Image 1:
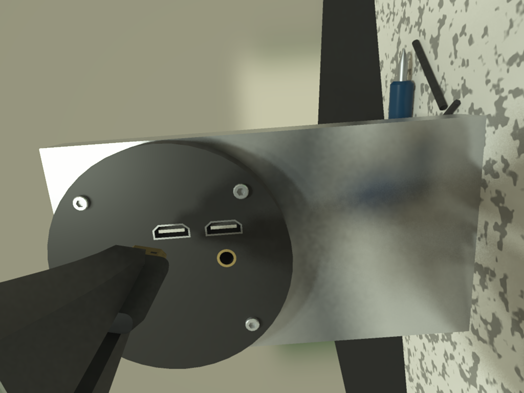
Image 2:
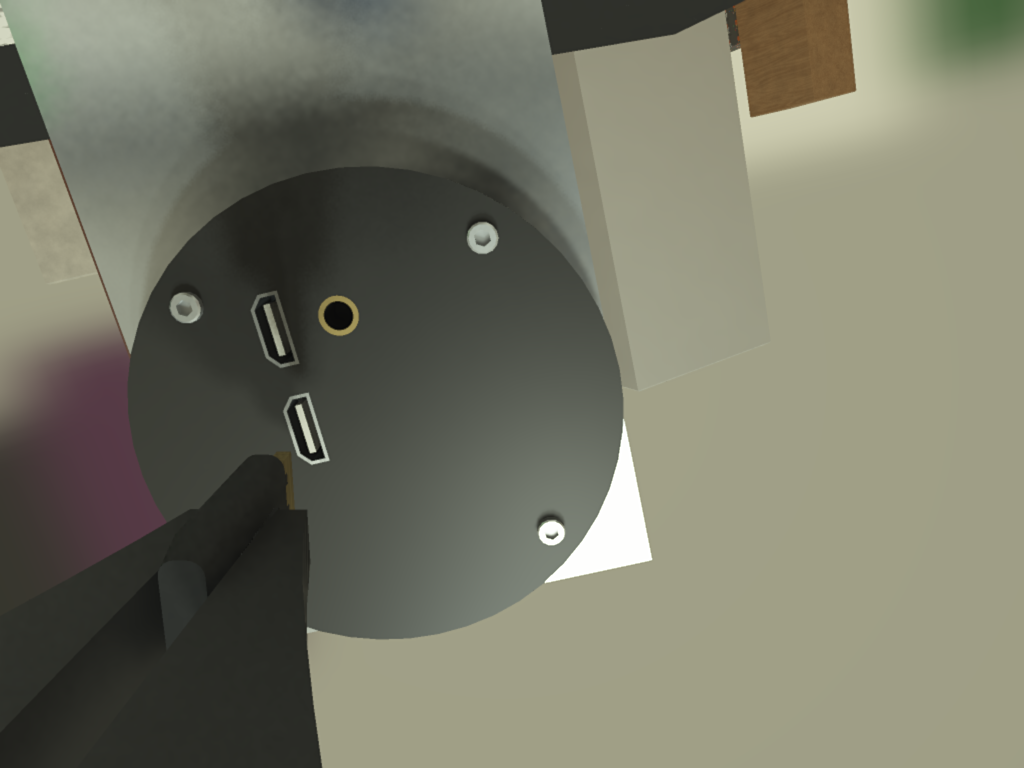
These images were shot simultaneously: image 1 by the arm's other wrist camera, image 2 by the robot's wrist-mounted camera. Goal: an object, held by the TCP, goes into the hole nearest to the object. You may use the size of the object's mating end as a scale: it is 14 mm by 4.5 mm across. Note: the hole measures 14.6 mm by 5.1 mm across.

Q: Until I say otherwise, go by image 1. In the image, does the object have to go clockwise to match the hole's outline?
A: No.
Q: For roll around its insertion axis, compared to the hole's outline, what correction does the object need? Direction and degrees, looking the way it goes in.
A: Counterclockwise 14°
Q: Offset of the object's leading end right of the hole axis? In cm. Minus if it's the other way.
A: -0.40
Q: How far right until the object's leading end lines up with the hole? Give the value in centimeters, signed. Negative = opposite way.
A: +0.40
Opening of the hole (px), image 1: (171, 231)
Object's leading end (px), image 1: (147, 252)
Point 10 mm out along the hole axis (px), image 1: (165, 240)
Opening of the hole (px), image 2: (304, 430)
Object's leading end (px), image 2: (281, 485)
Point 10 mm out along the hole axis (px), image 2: (292, 445)
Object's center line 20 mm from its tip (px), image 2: (246, 534)
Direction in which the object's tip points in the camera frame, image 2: [-0.01, -0.25, 0.97]
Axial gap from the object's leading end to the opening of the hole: 2.14 cm
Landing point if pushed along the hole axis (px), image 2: (310, 447)
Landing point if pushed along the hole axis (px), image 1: (161, 232)
